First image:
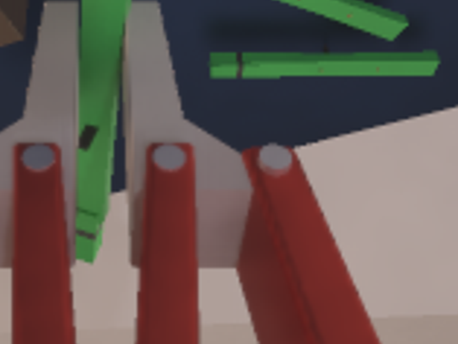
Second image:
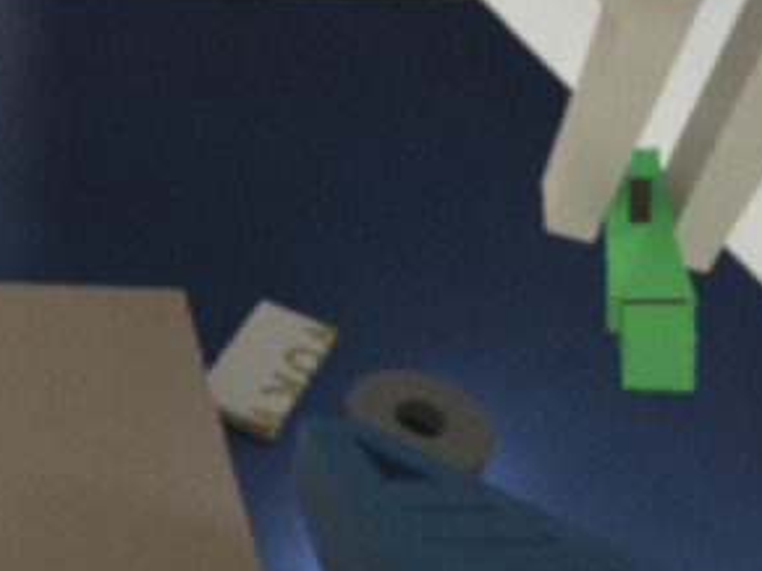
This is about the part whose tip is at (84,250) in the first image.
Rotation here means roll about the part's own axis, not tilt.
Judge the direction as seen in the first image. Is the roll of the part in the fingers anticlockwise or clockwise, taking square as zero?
Clockwise
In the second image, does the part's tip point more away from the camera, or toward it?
Toward
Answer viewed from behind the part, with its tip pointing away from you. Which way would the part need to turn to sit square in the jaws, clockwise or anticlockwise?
Anticlockwise
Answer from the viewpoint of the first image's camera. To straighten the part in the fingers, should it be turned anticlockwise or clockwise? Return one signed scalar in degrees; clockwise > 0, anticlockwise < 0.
-19
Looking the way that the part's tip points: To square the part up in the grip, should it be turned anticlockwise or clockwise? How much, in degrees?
19° anticlockwise
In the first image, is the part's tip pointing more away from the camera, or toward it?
Away
